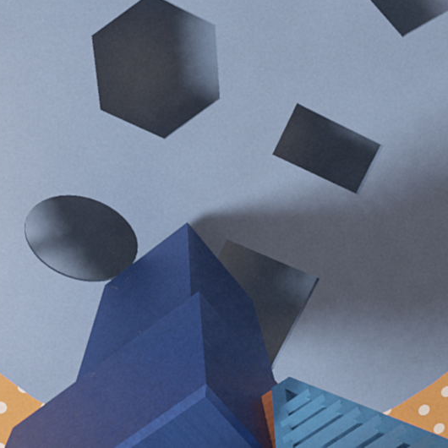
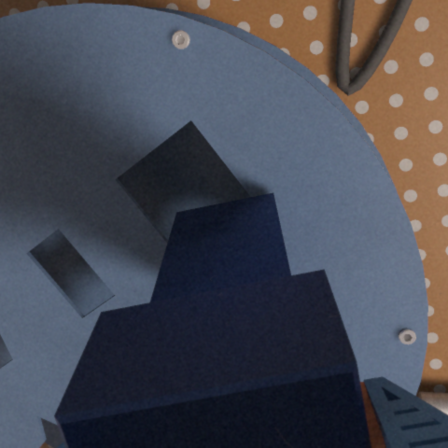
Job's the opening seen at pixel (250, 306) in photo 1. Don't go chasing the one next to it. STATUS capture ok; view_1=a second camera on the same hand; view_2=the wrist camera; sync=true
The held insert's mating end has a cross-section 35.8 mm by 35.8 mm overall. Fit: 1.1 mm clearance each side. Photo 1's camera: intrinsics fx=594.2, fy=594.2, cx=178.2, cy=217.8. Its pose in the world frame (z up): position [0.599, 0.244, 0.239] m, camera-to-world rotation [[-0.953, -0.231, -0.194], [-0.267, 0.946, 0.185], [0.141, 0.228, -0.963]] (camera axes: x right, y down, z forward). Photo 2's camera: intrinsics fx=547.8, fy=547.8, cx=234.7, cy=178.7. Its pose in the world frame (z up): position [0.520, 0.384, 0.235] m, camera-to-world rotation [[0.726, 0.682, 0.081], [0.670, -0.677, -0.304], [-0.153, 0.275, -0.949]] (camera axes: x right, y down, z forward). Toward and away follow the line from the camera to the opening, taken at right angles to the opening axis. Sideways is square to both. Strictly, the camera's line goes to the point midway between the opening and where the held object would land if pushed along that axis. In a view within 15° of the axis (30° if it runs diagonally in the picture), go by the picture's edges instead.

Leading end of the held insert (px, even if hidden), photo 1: [178, 291]
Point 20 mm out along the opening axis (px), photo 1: [266, 329]
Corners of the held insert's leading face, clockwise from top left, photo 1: [109, 284], [186, 225], [247, 298], [171, 352]
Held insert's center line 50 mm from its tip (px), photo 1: [178, 368]
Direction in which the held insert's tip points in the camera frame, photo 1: [0.00, -0.29, 0.96]
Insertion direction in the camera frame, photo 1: [-0.14, -0.23, 0.96]
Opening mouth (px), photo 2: [184, 190]
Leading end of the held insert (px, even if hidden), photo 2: [235, 246]
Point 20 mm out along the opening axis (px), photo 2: [170, 208]
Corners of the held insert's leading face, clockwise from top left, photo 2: [180, 213], [270, 195], [287, 277], [201, 294]
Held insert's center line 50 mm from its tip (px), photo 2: [235, 317]
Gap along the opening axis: 0.33 cm
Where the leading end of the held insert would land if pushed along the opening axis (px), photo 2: [236, 242]
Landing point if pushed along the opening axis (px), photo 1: [177, 287]
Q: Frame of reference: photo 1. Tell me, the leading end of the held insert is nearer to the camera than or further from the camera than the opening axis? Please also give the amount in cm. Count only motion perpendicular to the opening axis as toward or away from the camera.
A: Nearer, 1.98 cm
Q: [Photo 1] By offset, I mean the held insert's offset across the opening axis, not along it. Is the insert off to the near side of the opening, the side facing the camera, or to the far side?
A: near
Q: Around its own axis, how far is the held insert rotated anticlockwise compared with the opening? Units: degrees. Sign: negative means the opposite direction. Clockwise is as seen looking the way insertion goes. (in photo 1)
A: -26
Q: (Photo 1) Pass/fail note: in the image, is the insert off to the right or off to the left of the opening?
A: Off to the left
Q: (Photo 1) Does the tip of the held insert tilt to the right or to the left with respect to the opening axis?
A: Right
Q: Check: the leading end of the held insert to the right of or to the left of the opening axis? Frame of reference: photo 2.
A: Right
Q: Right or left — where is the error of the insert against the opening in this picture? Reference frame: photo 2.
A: Right
